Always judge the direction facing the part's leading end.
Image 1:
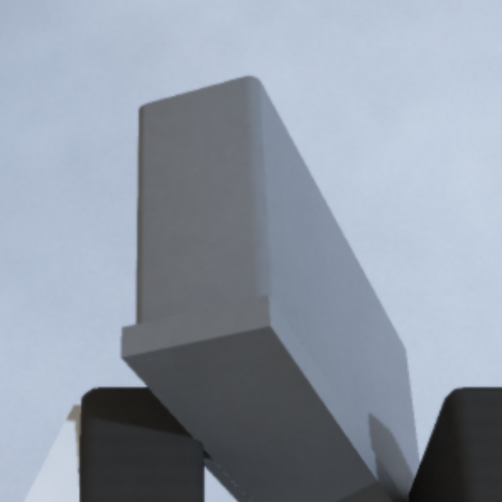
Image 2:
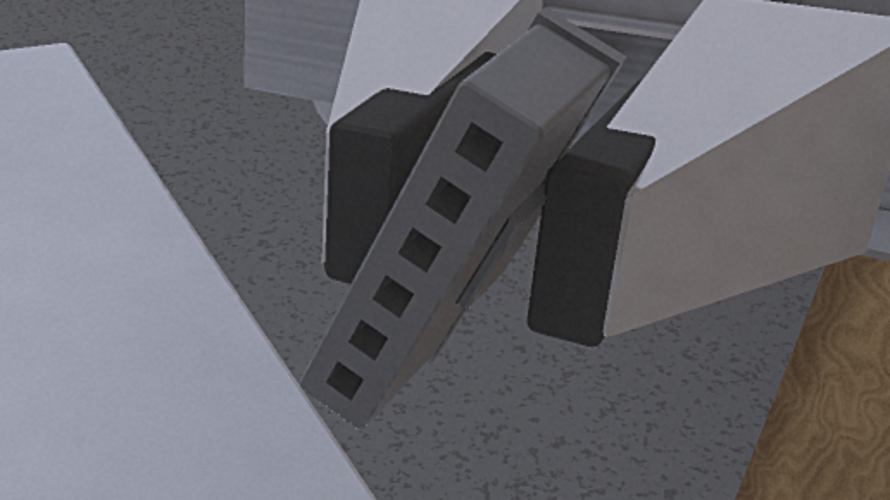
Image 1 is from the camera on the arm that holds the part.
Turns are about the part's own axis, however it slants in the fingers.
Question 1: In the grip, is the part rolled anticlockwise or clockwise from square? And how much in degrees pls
clockwise, 23°

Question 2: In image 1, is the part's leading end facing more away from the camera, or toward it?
away

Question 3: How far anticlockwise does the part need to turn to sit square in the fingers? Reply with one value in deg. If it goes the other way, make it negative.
23
